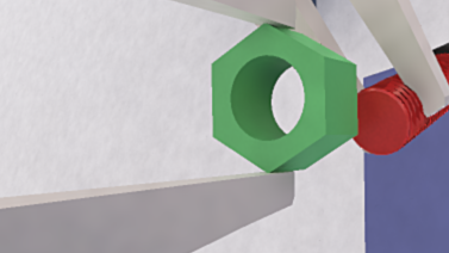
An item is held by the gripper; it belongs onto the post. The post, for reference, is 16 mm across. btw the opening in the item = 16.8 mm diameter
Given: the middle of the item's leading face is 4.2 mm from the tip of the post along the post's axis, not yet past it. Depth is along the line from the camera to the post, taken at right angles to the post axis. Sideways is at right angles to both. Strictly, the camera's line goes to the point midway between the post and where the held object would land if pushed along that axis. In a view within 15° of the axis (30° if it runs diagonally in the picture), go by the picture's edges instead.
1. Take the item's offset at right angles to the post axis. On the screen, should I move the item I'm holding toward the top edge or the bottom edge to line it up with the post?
bottom
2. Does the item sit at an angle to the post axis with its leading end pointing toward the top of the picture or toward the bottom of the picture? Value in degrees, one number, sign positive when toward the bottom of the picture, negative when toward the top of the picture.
15
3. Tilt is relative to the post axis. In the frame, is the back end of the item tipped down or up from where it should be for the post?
up
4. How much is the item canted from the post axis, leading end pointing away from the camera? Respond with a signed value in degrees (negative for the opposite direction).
7
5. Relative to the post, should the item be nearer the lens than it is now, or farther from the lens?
Nearer
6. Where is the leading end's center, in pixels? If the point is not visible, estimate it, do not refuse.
[304, 101]
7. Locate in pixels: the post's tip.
[376, 122]
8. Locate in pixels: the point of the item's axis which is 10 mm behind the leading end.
[277, 99]
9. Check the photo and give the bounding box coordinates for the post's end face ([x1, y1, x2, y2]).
[346, 90, 407, 153]
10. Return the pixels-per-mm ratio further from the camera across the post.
4.0
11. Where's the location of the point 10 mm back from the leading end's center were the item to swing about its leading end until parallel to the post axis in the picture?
[278, 113]
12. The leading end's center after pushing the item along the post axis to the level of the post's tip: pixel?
[314, 97]
